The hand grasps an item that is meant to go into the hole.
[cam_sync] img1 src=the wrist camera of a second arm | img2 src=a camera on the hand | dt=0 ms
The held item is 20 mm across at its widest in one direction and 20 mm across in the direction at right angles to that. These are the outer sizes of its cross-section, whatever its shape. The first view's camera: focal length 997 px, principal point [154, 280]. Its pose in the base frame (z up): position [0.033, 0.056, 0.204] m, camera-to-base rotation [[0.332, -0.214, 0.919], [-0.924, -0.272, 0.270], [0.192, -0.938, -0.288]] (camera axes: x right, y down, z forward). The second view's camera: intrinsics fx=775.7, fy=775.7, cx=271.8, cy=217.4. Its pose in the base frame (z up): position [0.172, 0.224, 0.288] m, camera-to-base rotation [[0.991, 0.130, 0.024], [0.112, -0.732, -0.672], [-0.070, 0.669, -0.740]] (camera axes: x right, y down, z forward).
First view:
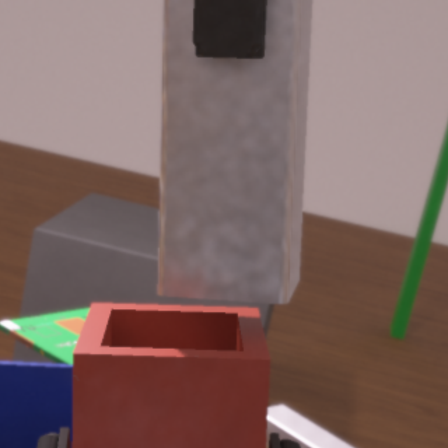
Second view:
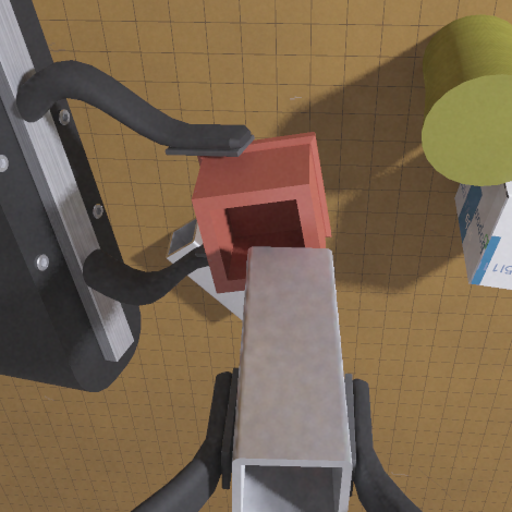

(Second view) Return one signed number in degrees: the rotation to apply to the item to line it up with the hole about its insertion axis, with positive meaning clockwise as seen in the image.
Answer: -11
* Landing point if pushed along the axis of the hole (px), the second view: [289, 268]
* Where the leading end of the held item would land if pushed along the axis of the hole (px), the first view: [229, 320]
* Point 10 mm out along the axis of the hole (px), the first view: [174, 265]
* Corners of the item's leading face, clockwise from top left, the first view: [155, 295], [182, 271], [300, 279], [287, 304]
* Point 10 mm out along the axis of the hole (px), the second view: [258, 265]

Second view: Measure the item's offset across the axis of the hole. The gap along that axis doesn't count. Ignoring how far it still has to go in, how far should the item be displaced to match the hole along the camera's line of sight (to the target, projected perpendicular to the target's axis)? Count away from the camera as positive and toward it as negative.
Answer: -7.4 mm

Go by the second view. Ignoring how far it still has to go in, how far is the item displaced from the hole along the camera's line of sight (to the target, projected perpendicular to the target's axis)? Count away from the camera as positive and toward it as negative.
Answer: +7.4 mm
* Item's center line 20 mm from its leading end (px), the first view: [235, 161]
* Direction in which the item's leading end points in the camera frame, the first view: [-0.02, 0.98, 0.20]
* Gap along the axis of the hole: 5.6 mm
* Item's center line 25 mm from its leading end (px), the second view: [289, 350]

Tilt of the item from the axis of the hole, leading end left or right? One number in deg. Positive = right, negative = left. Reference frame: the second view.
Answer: -2

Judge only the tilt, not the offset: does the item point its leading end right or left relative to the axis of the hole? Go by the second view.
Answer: Left
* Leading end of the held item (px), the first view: [231, 286]
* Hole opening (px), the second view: [260, 241]

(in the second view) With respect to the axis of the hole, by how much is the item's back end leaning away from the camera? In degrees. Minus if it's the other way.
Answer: -1

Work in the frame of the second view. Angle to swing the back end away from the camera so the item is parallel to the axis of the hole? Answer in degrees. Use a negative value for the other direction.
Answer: 1
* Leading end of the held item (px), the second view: [288, 282]
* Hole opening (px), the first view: [173, 328]

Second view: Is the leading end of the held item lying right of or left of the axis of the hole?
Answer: Right

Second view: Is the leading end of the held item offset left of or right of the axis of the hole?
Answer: Right

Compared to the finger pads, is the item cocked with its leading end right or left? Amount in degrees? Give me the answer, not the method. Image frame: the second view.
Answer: 2° left

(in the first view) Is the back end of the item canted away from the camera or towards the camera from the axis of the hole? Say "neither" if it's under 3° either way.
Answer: neither

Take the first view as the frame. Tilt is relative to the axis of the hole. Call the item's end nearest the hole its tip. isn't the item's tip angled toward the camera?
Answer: yes
